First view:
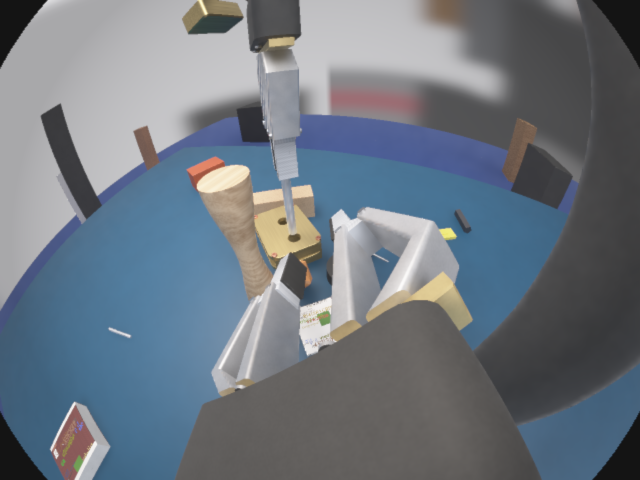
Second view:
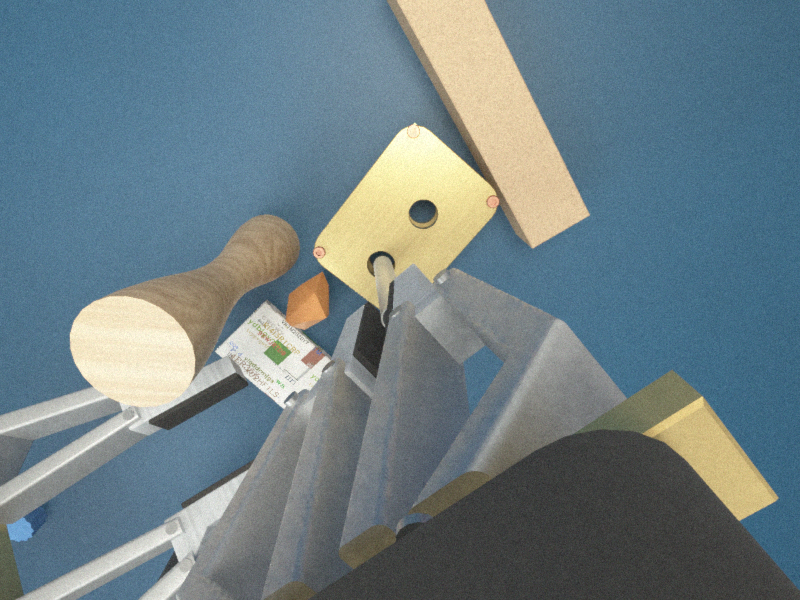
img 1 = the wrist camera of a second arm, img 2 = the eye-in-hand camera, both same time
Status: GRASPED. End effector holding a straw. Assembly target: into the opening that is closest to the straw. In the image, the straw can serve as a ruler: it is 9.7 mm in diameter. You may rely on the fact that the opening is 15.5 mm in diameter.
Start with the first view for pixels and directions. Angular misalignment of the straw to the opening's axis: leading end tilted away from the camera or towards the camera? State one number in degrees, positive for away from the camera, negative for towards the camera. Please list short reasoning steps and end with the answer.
If it were straight, the straw would be seen about 49° from end-on
It's seen about 56° from end-on
Its rear end leans 56 - 49 = 7° away from the camera, so its leading end points towards the camera
Answer: -7

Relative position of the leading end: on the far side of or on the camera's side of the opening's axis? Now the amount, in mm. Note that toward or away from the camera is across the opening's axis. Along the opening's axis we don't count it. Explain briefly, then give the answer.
The first view: leading end at [292, 232], opening at [294, 237]
The second view: leading end at [382, 265], opening at [381, 265]
Let g be the gap along the axis, d the offset away from the first view's camera, and s the offset to the right in the first view
s ≈ -0.8 mm
In the first view it looks 6.1 mm out along the axis: 0.74 g + 0.67 d = 6.1
In the second view it looks -0.1 mm out along the axis: 0.27 g - 0.68 d + 0.68 s = -0.1
Solving: g = 6.5 mm, d = 1.9 mm
Answer: far side, 1.9 mm

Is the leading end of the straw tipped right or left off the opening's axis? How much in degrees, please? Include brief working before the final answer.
Leading end at [292, 232]
50 mm back along its center line: [287, 192]
If it were straight, that would be at [286, 194]
The difference has a component of 0.7 px right
At about 0.99 px/mm, that's 0.7 / 0.99 = 0.7 mm
Its rear end leans asin(0.7 / 50) = 1° that way, so its leading end points left
Answer: left, 1 degree

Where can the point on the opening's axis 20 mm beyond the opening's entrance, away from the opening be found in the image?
[292, 224]

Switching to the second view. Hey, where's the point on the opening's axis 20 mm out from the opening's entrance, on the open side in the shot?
[379, 275]

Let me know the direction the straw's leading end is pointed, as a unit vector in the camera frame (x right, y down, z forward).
[-0.09, -0.29, 0.95]

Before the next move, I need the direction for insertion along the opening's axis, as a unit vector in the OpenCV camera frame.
[0.01, -0.34, 0.94]

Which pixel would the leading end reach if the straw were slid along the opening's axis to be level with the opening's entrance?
[383, 261]

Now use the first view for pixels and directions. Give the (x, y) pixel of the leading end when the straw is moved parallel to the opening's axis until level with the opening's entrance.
[293, 236]
